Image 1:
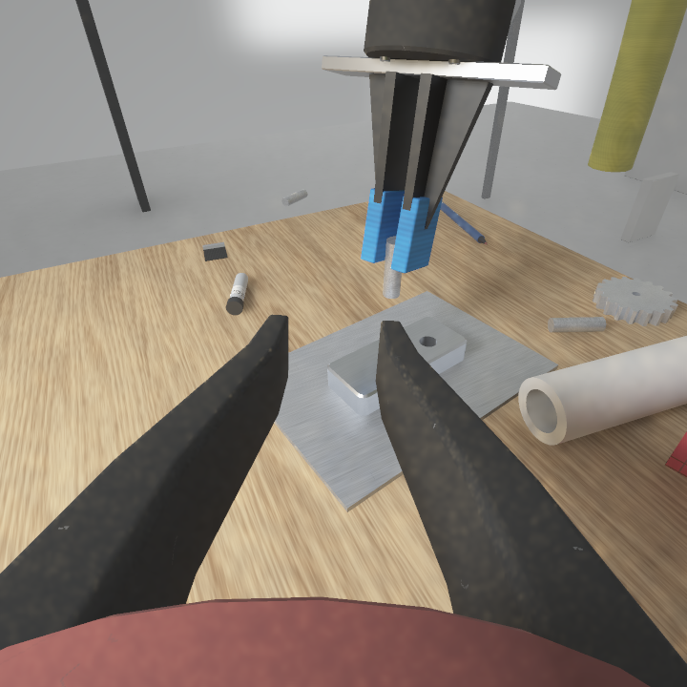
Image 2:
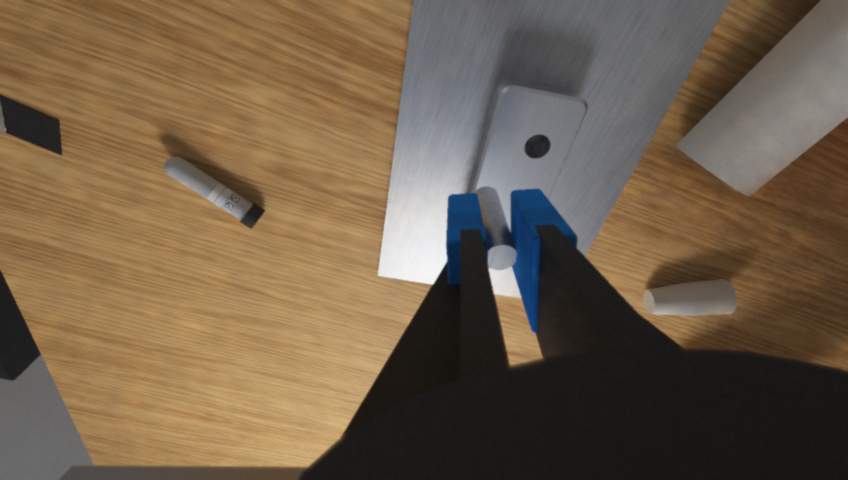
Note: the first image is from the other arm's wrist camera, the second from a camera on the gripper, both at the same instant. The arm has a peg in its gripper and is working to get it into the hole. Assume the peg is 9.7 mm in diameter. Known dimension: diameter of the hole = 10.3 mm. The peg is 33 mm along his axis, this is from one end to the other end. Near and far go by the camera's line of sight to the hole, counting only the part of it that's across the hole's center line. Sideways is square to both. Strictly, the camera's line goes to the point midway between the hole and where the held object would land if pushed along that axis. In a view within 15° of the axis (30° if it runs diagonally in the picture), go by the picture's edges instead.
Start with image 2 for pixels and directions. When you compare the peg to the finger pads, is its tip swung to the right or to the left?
Left

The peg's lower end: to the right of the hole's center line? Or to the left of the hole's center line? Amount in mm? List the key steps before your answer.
Tip at (485, 198), hole at (537, 146)
Gap along the axis ≈ 27.2 mm
Pushed straight in, it lands at (479, 164)
Its miss has a component of 60.4 px to the left
Scale that way ≈ 2.53 px/mm
Offset = 60.4 / 2.53 = 23.9 mm
Answer: Left, 23.9 mm

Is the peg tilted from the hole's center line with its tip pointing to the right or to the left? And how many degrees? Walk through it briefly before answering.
Tip at (485, 198)
30 mm back along its center line: (498, 251)
If it were straight, that would be at (493, 249)
The difference has a component of 4.6 px to the right
At about 3.4 px/mm, that's 4.6 / 3.4 = 1.4 mm
Its back end leans asin(1.4 / 30) = 3° that way, so its tip points to the left
Answer: Left, 3 deg
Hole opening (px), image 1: (428, 341)
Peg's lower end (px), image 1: (391, 293)
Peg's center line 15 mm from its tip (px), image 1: (393, 271)
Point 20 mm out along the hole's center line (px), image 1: (431, 313)
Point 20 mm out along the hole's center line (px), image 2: (548, 169)
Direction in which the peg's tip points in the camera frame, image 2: [-0.01, -0.62, 0.79]
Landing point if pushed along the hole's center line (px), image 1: (389, 332)

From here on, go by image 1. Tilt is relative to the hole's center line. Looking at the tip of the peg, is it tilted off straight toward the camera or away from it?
Away

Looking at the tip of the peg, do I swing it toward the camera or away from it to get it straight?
Toward

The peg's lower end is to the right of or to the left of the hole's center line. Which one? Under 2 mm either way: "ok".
Left
